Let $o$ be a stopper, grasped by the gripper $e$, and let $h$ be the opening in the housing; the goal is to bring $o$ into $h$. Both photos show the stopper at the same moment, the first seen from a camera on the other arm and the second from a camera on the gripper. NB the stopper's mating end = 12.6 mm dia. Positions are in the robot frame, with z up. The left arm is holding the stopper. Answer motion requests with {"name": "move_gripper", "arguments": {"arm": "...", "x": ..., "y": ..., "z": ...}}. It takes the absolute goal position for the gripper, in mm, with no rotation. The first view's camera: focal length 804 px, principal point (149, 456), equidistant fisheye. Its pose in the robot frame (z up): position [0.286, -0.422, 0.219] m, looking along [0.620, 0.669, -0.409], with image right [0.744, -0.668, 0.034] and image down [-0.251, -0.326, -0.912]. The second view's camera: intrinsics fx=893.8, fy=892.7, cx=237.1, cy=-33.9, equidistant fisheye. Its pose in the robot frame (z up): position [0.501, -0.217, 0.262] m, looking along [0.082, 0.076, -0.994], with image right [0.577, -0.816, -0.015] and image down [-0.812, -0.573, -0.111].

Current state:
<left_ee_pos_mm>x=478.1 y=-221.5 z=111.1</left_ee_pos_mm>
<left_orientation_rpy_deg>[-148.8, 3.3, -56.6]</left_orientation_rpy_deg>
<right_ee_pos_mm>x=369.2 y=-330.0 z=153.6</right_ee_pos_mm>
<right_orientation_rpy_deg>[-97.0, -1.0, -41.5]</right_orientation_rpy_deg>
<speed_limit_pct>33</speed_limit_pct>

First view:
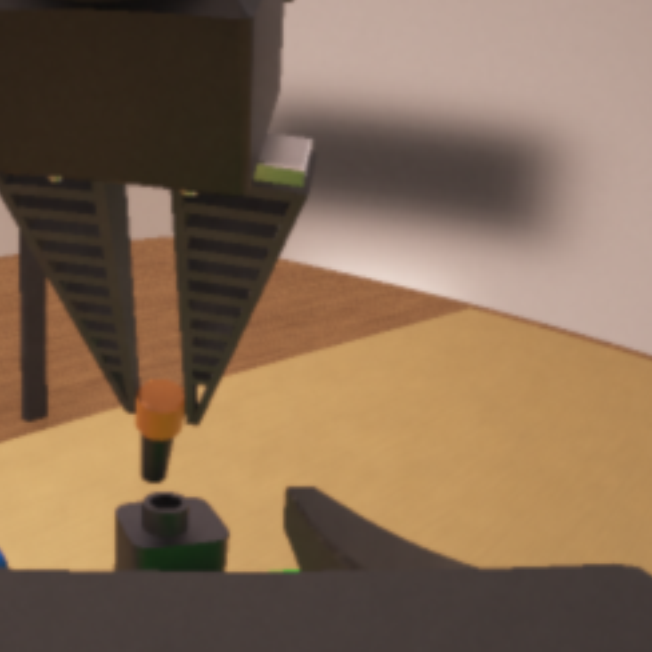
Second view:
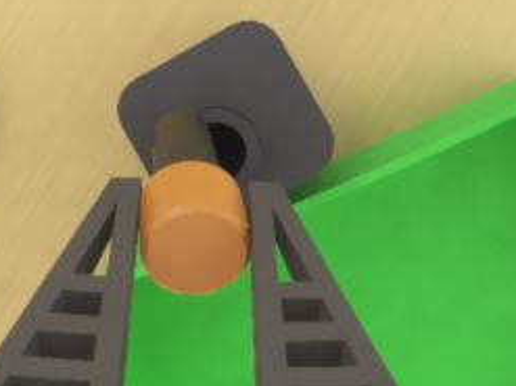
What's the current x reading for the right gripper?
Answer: 369.2 mm
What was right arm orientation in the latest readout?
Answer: [-97.0, -1.0, -41.5]
